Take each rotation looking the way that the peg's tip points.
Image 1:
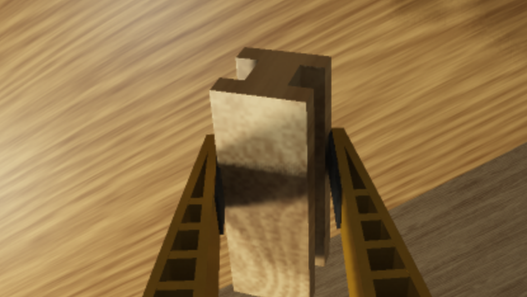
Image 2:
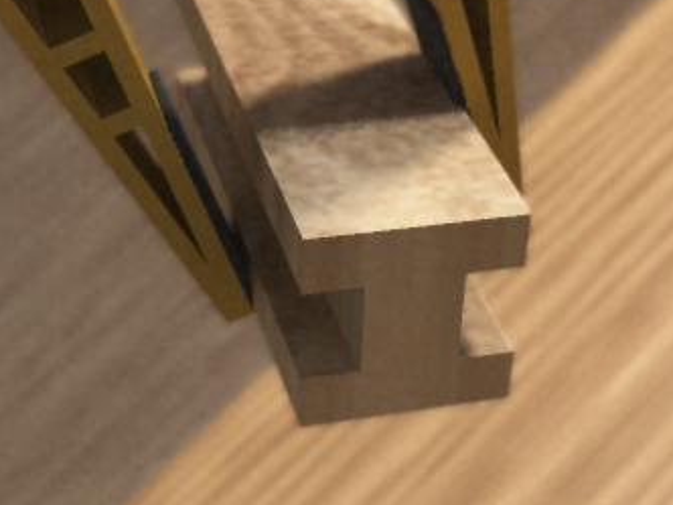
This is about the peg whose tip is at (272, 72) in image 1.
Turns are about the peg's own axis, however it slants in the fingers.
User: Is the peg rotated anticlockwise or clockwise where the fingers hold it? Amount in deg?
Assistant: 20 deg anticlockwise
